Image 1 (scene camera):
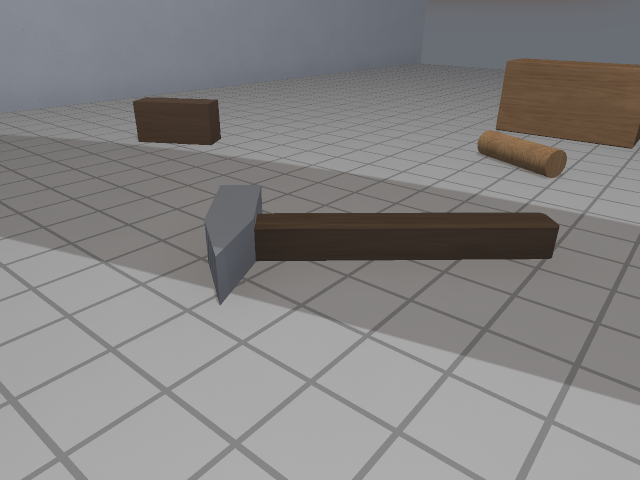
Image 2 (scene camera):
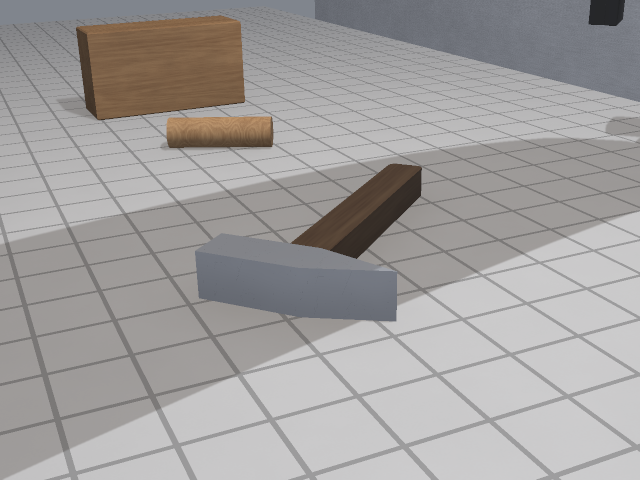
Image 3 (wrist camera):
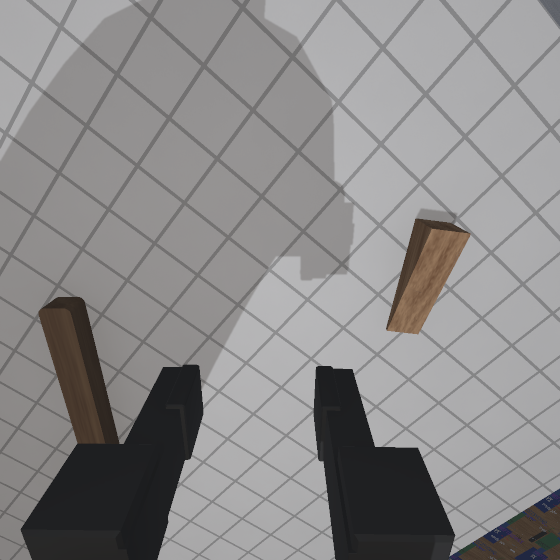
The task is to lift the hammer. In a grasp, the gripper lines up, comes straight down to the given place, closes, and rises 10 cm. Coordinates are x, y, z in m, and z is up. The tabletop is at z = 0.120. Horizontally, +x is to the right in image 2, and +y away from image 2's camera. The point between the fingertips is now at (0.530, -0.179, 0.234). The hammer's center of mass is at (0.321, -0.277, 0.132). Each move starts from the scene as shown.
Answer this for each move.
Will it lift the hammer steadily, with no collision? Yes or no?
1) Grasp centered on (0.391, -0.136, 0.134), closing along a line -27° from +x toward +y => No
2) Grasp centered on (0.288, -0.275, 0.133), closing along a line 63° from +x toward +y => Yes
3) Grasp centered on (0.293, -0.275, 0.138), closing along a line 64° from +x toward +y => Yes
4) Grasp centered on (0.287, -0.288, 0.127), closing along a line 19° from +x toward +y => No
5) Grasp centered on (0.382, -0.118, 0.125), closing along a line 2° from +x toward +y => No
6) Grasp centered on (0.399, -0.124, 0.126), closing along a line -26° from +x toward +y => No
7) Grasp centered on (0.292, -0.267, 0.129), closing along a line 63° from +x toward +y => Yes
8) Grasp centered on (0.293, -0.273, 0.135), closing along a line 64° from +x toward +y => Yes
